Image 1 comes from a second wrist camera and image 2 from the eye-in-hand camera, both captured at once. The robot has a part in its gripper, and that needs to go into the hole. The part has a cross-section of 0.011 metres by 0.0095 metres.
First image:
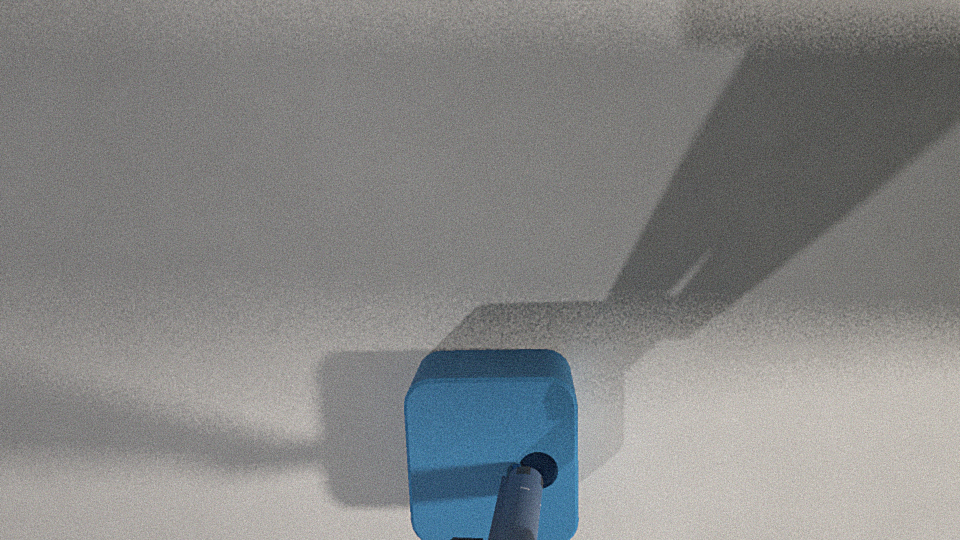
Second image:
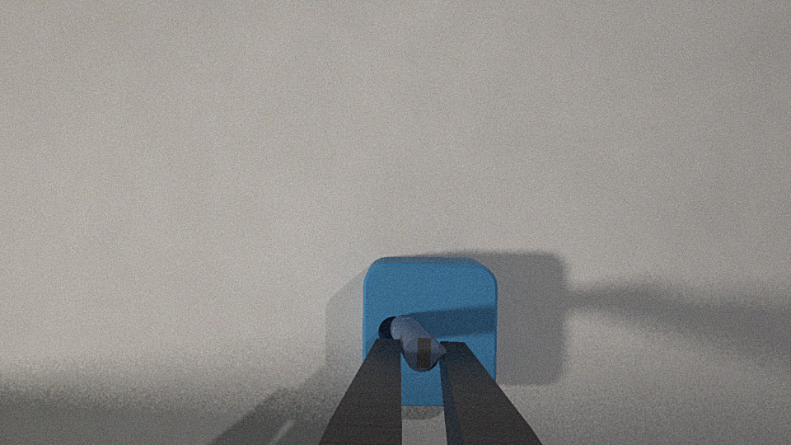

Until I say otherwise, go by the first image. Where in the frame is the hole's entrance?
(538, 470)

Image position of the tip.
(525, 481)

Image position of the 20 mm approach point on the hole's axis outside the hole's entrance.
(540, 511)

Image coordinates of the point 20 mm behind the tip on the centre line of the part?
(517, 529)

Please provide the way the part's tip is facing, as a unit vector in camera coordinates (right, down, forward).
[0.16, -0.26, 0.95]

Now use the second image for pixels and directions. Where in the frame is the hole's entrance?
(393, 332)

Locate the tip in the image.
(404, 328)

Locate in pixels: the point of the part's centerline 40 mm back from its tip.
(421, 352)

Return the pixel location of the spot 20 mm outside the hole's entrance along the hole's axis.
(393, 347)

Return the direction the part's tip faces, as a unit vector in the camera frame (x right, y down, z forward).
[-0.10, 0.03, 0.99]

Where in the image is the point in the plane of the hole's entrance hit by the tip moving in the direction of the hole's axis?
(404, 326)

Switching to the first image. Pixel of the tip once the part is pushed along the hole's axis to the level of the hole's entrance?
(525, 477)

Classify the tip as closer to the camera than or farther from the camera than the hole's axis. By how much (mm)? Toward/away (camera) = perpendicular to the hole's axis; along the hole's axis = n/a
farther, 1.8 mm

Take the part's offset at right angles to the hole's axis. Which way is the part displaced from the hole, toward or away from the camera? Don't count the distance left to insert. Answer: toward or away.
away

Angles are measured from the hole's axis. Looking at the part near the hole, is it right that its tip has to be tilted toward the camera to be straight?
No

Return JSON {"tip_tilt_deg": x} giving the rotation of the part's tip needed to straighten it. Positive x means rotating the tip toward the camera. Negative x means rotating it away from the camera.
{"tip_tilt_deg": -4}

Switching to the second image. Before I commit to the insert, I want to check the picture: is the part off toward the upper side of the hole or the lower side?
It's off toward the upper side in the picture.

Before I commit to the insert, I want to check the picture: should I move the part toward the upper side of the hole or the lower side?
Move it toward the lower side in the picture.

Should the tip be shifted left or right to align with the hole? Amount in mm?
left, 3.5 mm

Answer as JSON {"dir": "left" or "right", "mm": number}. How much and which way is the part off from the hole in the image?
{"dir": "right", "mm": 3.5}
